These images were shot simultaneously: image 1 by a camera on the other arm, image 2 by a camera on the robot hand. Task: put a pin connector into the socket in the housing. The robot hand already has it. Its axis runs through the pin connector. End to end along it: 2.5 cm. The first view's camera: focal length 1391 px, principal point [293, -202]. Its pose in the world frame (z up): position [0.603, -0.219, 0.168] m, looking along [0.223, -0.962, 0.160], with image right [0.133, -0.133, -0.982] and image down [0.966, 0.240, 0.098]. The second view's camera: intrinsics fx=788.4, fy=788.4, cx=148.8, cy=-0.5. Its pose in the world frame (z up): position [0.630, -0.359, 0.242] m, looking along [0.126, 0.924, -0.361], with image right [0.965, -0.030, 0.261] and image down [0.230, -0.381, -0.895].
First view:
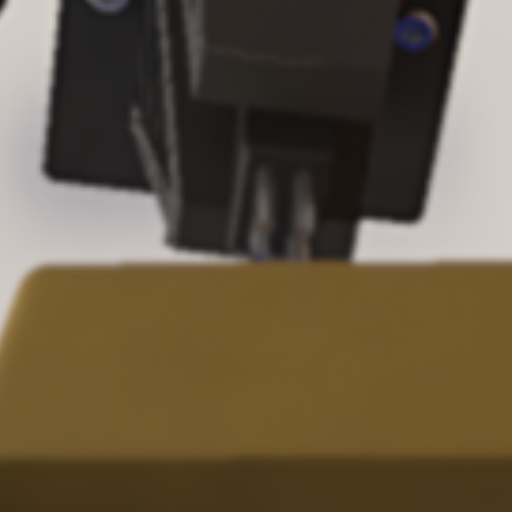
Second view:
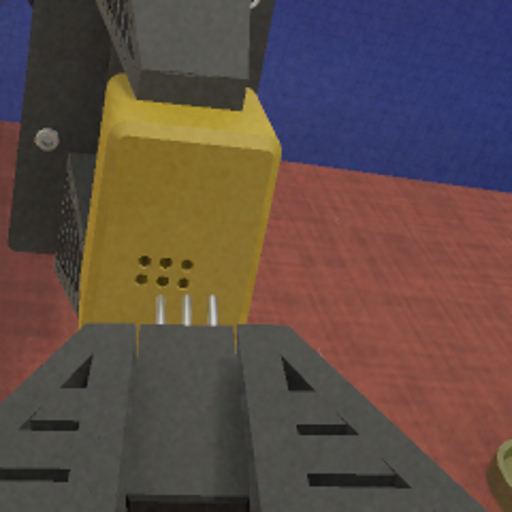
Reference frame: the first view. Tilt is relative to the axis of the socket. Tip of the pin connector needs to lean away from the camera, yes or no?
No
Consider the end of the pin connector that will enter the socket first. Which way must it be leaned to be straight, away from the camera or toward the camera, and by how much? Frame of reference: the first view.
Toward the camera, 6°
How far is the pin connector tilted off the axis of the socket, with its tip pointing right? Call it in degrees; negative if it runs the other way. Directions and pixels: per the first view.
1
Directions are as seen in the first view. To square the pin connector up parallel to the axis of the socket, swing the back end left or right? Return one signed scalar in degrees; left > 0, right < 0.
-1
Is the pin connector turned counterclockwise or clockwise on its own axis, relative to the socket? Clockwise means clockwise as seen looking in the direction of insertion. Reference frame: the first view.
counterclockwise
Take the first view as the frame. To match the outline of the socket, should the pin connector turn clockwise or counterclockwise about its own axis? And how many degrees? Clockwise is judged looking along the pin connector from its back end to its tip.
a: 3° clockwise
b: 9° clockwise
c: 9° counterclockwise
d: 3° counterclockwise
b
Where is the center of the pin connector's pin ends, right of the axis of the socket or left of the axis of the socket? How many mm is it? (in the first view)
left, 5 mm
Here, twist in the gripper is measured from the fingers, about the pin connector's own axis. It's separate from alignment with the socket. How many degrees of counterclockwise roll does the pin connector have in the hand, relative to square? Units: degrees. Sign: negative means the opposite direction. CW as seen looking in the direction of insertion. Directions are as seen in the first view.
0
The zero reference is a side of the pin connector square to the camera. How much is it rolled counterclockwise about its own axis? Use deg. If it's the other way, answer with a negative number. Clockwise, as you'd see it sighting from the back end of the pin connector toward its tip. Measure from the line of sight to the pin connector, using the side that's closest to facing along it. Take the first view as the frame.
7
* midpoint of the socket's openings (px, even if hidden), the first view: [369, 394]
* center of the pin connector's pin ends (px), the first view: [278, 263]
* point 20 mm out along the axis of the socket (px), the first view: [358, 206]
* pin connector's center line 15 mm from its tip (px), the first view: [280, 133]
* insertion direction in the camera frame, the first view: [-0.02, 0.23, -0.97]
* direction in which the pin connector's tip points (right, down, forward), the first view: [0.00, 0.33, -0.95]
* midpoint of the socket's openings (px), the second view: [164, 273]
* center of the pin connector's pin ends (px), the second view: [186, 310]
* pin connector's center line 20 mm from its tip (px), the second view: [187, 474]
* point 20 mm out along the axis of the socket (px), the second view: [180, 401]
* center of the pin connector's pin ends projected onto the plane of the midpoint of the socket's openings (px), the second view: [174, 234]
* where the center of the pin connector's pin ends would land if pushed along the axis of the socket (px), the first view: [271, 401]
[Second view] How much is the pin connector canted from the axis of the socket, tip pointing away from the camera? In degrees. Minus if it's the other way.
3
